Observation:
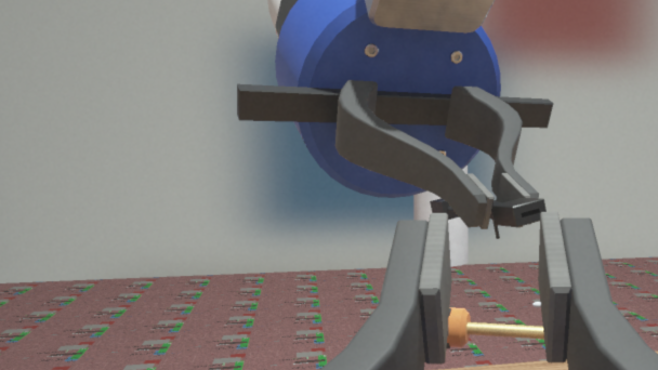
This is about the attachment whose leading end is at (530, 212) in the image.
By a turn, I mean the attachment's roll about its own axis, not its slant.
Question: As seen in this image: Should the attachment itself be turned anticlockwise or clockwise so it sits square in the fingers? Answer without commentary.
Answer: Clockwise
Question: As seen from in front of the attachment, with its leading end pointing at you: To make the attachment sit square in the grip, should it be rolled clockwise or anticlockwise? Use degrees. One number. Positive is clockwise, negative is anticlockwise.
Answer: 11
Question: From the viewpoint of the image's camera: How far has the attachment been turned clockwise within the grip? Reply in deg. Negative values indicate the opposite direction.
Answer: -11
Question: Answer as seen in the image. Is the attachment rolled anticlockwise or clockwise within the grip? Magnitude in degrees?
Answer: Anticlockwise, 11°
